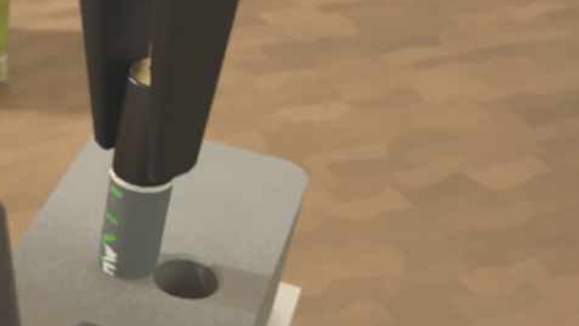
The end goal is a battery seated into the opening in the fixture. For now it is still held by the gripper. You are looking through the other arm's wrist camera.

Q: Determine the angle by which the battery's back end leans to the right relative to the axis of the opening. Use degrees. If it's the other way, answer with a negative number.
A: 1

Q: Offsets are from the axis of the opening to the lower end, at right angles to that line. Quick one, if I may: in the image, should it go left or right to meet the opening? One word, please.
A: right

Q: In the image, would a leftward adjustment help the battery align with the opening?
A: No

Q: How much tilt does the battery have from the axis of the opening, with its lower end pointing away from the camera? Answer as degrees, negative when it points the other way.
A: -1

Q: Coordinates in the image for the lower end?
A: (127, 262)

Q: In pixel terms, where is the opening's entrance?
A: (186, 275)

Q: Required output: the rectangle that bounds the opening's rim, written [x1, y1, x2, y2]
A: [153, 255, 219, 296]

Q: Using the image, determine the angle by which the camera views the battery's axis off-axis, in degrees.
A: 54°

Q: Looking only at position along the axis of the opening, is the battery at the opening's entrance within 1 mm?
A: yes

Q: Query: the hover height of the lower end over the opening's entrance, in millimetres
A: 0.3 mm

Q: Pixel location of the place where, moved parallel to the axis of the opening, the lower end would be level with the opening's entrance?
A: (126, 263)
